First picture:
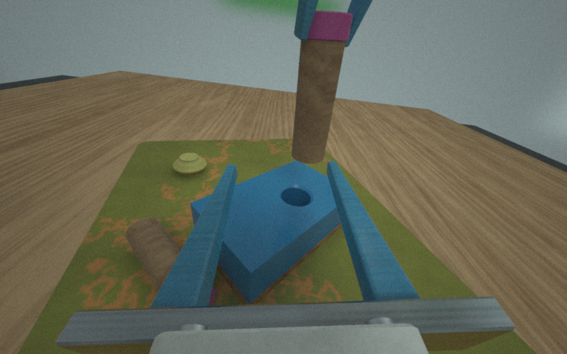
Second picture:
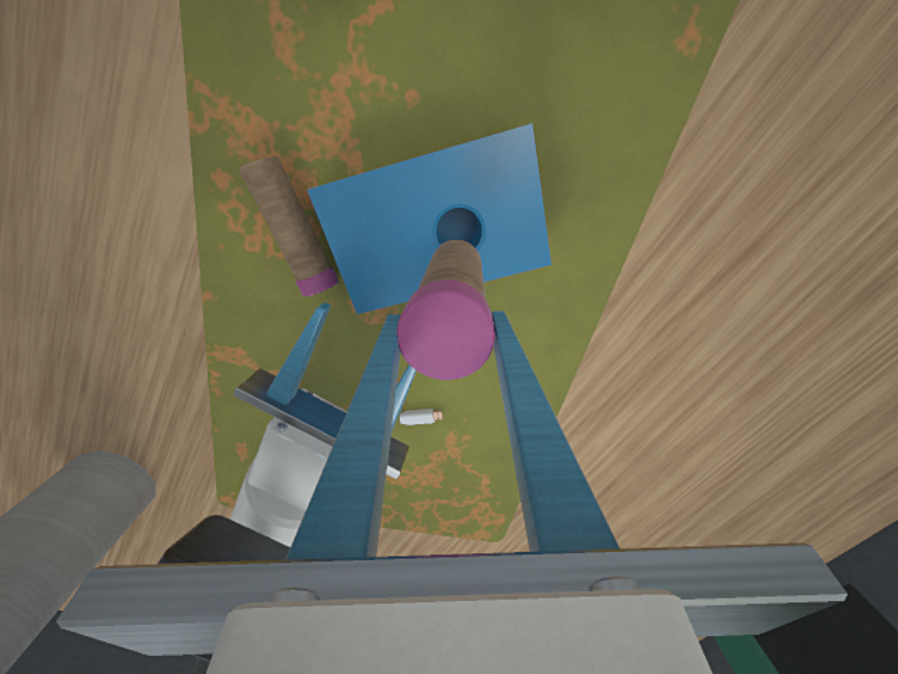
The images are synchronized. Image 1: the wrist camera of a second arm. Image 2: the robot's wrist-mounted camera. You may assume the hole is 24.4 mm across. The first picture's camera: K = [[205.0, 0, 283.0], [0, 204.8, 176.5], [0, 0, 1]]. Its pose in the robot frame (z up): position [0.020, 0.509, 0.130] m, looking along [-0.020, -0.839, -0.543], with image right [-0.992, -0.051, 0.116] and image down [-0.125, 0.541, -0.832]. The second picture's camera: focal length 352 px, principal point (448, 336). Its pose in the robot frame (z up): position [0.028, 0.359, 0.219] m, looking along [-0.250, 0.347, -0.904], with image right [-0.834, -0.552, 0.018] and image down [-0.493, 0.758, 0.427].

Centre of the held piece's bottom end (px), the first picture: (307, 155)
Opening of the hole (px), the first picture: (296, 194)
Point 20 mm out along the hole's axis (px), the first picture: (300, 173)
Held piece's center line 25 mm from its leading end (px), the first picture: (312, 118)
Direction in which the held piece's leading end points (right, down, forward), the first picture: [-0.05, 0.82, 0.57]
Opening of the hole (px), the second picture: (459, 232)
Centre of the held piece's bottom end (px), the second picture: (456, 265)
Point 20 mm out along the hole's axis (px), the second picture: (461, 239)
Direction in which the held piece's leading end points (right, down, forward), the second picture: [0.06, -0.42, 0.91]
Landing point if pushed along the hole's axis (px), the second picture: (453, 247)
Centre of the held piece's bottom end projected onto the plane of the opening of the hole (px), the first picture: (298, 201)
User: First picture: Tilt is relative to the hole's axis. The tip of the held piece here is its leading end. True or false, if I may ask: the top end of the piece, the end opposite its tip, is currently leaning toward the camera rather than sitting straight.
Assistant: True
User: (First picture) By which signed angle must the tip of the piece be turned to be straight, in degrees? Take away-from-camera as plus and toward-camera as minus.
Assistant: -3°
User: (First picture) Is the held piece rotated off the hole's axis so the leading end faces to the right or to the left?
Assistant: Right
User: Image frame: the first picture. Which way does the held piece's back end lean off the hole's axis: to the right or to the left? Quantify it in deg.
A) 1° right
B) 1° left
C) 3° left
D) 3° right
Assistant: C
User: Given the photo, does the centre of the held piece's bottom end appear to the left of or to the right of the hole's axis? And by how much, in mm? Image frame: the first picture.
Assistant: 2.6 mm right
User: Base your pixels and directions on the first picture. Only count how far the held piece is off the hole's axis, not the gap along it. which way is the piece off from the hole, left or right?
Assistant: right
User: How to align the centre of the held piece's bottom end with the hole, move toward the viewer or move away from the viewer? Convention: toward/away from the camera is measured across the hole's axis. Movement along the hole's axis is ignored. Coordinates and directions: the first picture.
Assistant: Away
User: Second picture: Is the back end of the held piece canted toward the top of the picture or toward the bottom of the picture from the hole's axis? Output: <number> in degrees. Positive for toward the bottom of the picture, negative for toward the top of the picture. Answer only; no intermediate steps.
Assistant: 0
